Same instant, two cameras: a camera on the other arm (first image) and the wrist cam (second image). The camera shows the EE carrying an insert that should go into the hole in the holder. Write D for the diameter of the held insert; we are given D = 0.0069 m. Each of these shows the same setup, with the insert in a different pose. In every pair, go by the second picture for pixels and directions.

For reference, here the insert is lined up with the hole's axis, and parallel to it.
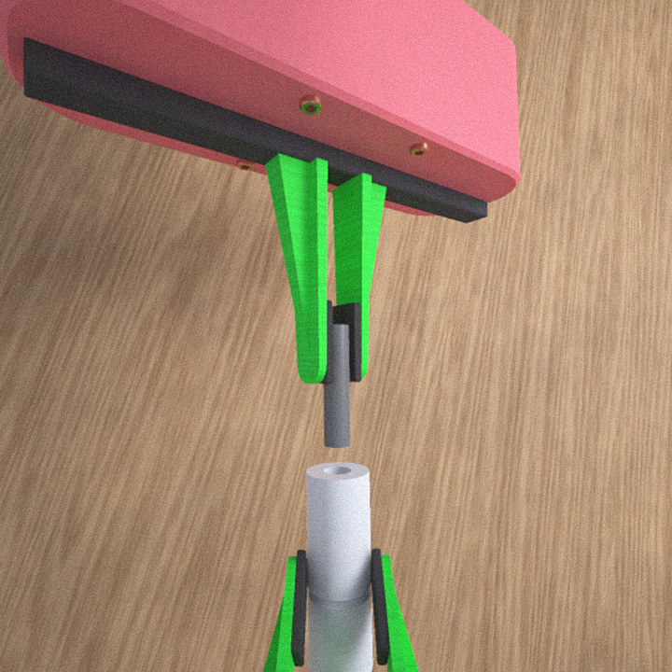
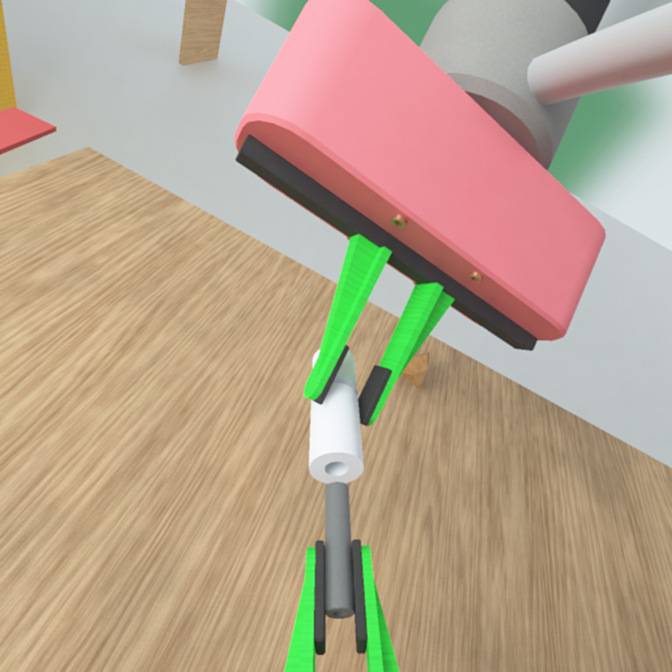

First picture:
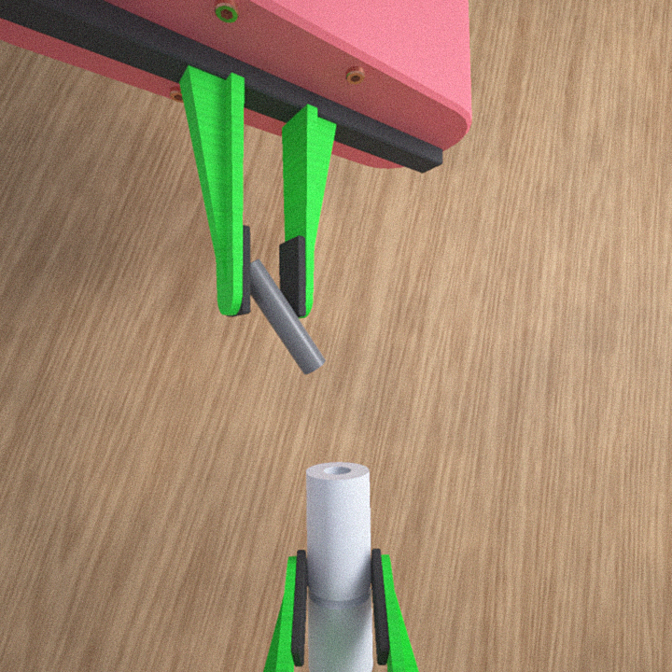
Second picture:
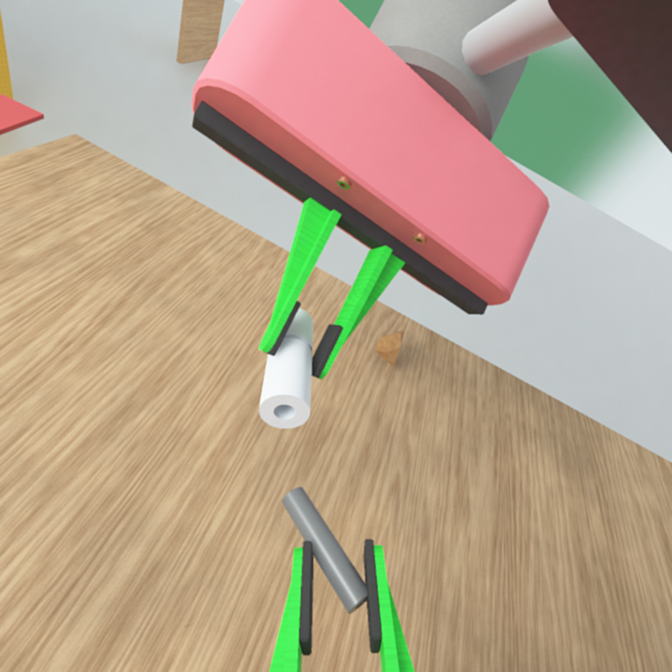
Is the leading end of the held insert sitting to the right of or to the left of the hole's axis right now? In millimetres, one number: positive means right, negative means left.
+4

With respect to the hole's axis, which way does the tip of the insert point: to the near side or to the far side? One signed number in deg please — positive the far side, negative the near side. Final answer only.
-4

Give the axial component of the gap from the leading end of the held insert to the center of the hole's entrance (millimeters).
27 mm

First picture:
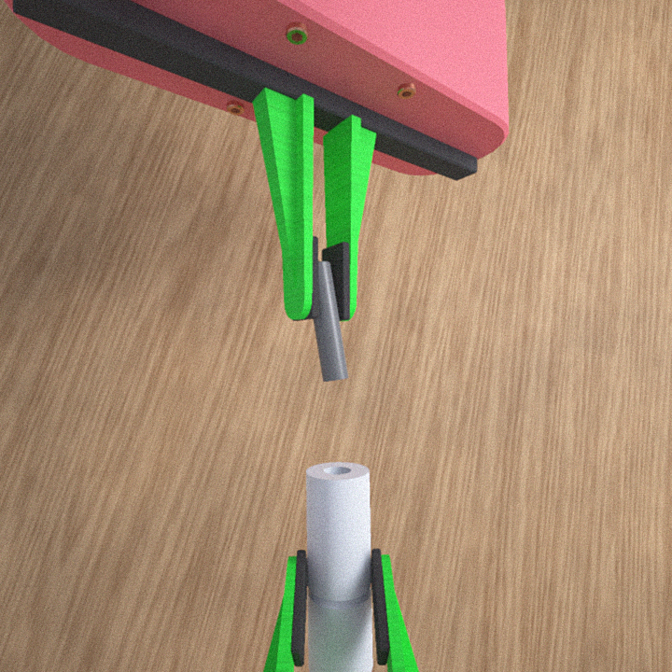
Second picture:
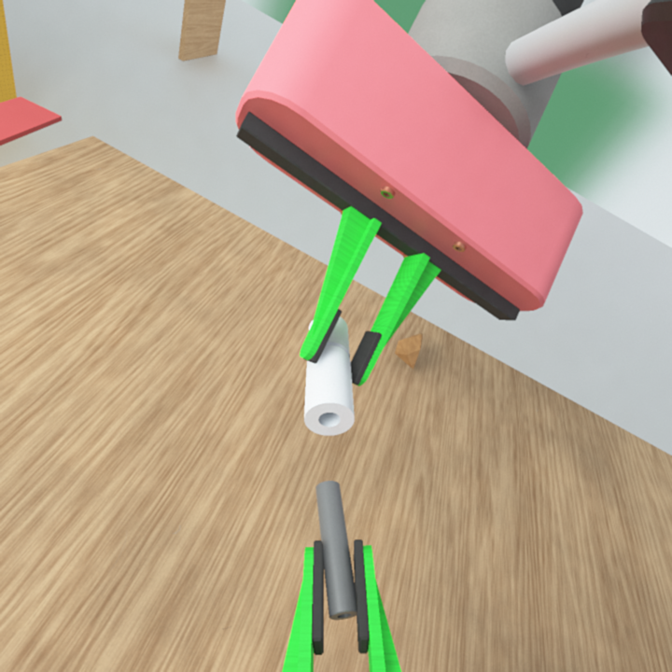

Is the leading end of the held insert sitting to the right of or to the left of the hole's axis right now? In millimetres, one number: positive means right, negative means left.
-1

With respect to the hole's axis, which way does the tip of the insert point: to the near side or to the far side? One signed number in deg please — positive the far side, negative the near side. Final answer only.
-5

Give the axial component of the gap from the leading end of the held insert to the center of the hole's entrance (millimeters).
23 mm
